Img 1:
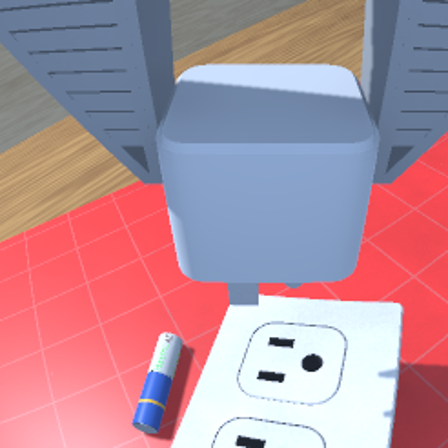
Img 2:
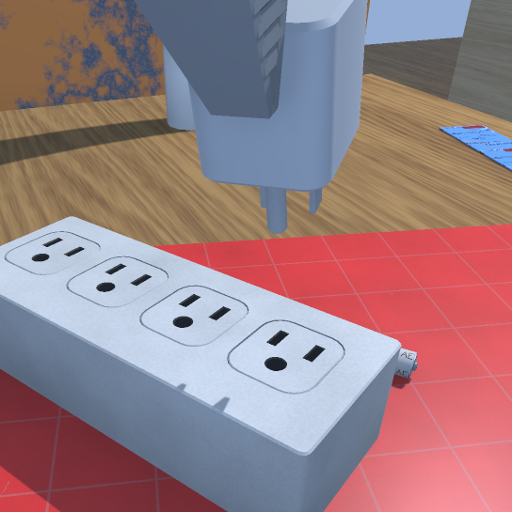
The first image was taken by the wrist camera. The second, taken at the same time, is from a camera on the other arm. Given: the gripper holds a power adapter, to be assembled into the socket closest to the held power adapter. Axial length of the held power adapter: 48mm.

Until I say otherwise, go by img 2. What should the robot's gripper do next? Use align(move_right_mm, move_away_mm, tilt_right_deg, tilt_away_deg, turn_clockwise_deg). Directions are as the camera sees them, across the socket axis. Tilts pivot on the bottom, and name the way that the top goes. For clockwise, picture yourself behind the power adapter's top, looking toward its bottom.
align(3.5, -0.8, 5, 9, 15)
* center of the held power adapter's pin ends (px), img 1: x=267, y=281
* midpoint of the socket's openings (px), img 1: x=292, y=361
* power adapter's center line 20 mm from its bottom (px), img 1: x=267, y=220
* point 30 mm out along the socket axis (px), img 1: x=276, y=302
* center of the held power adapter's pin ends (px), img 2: x=285, y=215
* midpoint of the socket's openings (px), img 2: x=286, y=353
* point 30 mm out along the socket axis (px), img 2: x=294, y=263
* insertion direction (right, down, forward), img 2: [-0.01, 0.78, 0.63]
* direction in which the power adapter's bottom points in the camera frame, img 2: [0.11, 0.67, 0.73]
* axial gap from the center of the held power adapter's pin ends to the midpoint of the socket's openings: 42.6 mm
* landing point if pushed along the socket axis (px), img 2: x=274, y=351
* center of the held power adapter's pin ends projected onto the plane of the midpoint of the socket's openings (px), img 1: x=293, y=370
